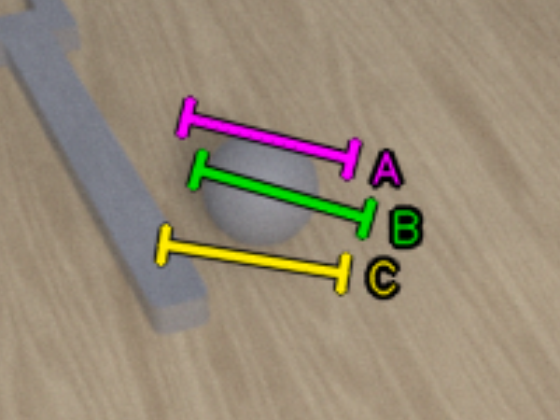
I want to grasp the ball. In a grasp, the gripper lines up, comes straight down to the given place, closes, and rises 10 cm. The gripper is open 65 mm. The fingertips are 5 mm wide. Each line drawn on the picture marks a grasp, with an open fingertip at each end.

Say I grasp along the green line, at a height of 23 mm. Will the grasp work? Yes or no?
Yes
